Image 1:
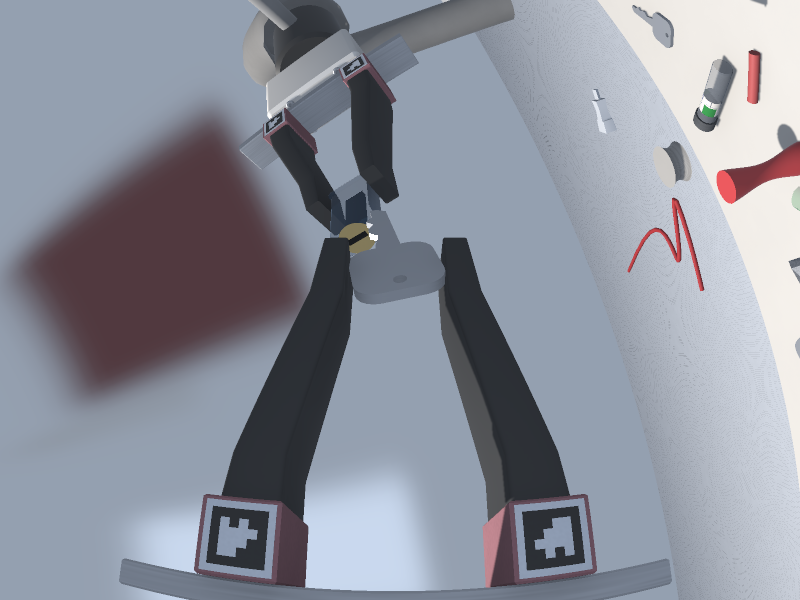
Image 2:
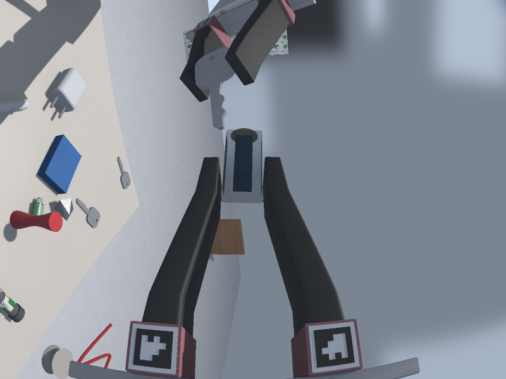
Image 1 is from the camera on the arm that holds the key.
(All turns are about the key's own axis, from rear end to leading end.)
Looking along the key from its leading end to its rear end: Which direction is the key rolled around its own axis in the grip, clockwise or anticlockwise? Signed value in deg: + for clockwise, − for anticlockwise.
7
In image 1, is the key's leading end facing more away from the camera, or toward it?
Away
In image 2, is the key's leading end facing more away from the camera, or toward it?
Toward
